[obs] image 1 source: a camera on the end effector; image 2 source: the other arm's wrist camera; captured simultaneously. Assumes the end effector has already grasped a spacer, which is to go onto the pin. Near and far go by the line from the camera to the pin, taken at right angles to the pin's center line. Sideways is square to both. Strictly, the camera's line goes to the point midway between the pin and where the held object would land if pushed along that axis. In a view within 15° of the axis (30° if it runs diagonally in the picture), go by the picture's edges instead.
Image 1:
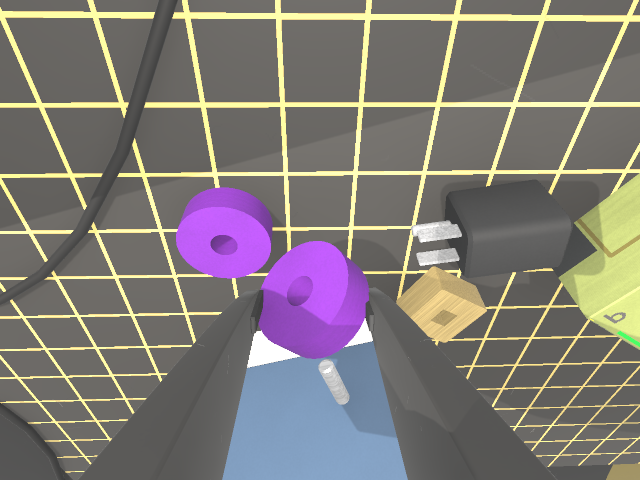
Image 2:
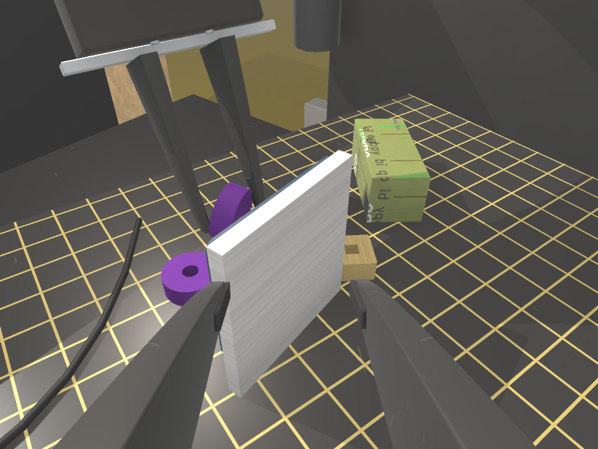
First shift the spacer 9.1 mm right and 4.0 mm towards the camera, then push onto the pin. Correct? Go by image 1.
Not yet. That move goes the wrong way. Tilt the spacer's rear end 21° right and 5° away from the camera, pivoting on its leading end. Shift the spacer 9.1 mm left and 4.0 mm towards the camera. Then push it straight on.
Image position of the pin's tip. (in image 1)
(325, 364)
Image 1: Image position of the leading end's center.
(323, 305)
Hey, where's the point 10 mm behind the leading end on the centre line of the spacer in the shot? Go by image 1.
(306, 295)
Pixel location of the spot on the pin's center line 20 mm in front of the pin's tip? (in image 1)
(309, 335)
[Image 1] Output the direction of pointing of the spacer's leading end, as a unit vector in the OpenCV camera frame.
[0.57, 0.48, 0.67]
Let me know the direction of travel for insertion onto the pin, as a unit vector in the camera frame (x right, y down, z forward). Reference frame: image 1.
[0.29, 0.73, 0.62]
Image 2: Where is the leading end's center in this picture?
(241, 217)
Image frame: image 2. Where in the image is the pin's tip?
(264, 229)
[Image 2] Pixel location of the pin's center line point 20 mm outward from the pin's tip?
(240, 218)
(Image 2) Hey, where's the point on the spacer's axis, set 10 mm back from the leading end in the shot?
(227, 211)
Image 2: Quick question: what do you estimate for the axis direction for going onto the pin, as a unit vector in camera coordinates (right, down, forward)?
[0.80, 0.38, -0.46]
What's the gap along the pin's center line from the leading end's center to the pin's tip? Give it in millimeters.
26.4 mm
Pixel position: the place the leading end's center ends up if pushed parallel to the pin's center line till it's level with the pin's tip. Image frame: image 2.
(272, 232)
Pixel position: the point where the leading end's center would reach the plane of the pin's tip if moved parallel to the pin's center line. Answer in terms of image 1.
(341, 346)
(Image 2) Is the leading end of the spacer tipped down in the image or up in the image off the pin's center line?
Up
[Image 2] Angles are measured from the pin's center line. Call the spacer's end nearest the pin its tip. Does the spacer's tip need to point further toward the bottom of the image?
Yes
